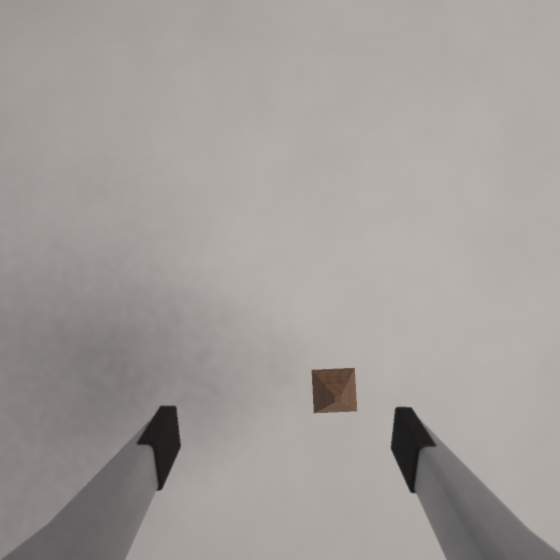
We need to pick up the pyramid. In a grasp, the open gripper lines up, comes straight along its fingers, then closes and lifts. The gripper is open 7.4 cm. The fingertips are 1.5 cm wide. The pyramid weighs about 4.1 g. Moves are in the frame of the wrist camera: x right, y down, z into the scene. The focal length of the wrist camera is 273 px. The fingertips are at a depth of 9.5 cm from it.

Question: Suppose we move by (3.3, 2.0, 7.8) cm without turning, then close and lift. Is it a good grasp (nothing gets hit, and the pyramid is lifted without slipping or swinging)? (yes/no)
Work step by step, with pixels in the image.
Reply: Open fingertips: (277, 392) and (394, 392)
Their height above the table: 1.2 cm
Way in: clear.
The fingers overlap it by 0.3 cm from their tips.
They meet a corner or a slope.
That's too steep for friction to hold.
Answer: no
